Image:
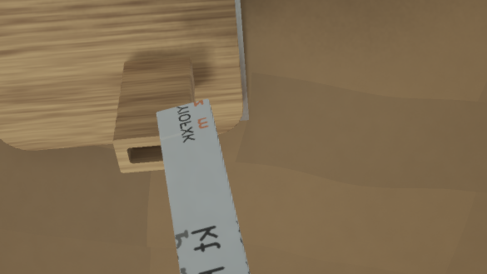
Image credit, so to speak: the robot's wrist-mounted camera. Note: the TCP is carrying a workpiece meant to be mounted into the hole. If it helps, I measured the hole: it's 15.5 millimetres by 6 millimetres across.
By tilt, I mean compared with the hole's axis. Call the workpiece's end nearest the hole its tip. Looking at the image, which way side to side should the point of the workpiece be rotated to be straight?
Right
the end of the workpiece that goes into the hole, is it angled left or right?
left
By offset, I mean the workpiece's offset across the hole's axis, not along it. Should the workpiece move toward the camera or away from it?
away
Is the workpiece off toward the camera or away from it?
toward
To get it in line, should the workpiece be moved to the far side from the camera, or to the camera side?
To the far side from the camera, 17.0 mm.
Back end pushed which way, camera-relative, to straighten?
Toward the camera.
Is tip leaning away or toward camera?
toward
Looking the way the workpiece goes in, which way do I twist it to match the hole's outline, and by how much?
Clockwise, 8°
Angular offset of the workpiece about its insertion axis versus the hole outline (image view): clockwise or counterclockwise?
counterclockwise
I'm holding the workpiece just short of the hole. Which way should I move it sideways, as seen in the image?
Left.
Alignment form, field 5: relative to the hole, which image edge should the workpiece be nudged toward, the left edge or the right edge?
Left edge
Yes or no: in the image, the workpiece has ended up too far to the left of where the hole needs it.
No
